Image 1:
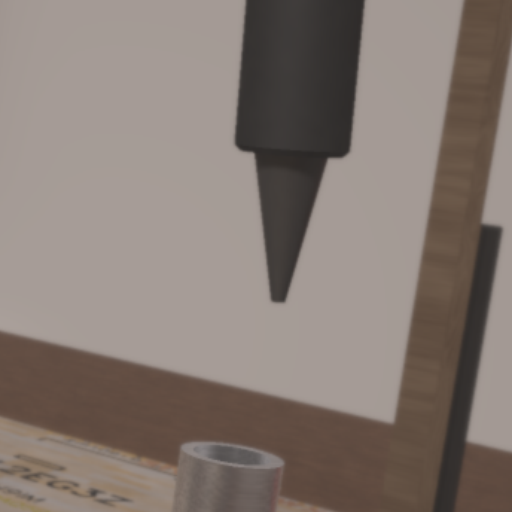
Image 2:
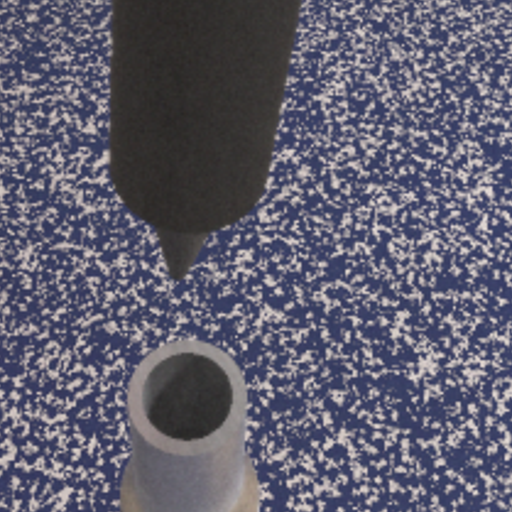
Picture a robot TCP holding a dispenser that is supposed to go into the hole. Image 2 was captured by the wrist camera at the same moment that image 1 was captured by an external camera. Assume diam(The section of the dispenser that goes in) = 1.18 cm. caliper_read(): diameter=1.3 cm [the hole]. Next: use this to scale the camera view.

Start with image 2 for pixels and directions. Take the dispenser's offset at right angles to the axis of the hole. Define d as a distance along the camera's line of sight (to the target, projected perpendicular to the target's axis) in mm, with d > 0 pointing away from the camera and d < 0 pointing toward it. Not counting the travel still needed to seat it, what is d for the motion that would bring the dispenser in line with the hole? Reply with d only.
-3.6
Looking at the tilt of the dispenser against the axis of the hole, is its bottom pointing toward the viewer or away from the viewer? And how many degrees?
3 degrees away
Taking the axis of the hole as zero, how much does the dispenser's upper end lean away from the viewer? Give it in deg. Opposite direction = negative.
-3
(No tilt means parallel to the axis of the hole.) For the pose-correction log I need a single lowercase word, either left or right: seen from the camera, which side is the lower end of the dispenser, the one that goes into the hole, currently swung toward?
left
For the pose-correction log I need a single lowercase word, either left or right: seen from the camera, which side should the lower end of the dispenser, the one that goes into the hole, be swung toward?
right
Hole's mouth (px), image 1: (232, 454)
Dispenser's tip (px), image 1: (278, 301)
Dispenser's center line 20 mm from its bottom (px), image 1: (289, 177)
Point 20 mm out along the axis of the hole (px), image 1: (250, 334)
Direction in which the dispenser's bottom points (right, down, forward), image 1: [-0.06, 0.98, 0.18]
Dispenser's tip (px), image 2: (177, 272)
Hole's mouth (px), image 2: (187, 395)
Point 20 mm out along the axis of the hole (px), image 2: (185, 321)
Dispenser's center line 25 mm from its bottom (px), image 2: (189, 161)
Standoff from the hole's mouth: 25.9 mm
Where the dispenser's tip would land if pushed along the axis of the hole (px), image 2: (180, 371)
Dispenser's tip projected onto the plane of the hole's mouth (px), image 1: (254, 457)
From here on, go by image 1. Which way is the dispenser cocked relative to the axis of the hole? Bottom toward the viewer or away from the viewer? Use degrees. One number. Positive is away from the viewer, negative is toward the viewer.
4
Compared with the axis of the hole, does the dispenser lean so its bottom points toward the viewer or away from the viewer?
Away
